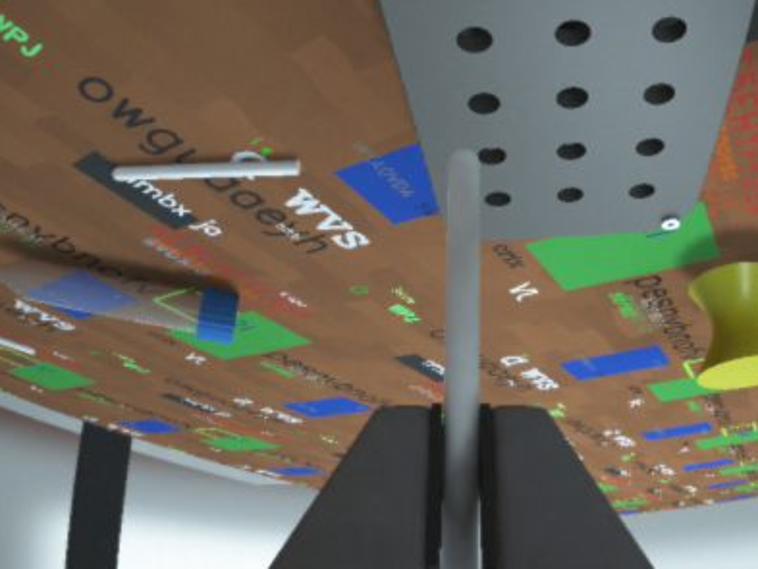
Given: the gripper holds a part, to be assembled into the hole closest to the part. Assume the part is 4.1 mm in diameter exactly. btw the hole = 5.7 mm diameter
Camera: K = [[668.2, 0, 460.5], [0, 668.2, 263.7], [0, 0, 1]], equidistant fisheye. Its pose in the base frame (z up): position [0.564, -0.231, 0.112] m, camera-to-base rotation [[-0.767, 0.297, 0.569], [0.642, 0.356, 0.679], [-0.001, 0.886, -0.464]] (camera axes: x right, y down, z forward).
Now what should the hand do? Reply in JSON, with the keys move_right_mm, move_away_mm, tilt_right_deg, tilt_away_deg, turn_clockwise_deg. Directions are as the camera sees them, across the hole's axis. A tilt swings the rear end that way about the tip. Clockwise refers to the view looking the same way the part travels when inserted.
{"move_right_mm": 1.7, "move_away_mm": 0.0, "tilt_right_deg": 1, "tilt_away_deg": -2, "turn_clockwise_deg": 0}

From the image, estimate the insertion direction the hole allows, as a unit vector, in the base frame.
[0.00, 0.00, -1.00]

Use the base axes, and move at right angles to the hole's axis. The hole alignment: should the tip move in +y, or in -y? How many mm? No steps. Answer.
+y, 1 mm

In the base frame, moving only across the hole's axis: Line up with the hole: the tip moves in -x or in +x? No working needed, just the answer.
-x

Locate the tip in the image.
(464, 151)

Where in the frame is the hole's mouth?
(474, 40)

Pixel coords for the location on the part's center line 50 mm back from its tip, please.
(460, 539)

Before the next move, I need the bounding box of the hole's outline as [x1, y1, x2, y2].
[456, 26, 492, 53]

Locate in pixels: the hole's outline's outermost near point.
(474, 26)

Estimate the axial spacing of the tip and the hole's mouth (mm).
22 mm

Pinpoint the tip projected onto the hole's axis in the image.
(476, 151)

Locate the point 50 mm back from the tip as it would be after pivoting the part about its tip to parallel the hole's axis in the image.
(464, 538)

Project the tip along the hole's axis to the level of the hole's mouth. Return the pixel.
(463, 40)

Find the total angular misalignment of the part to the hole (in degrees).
3°
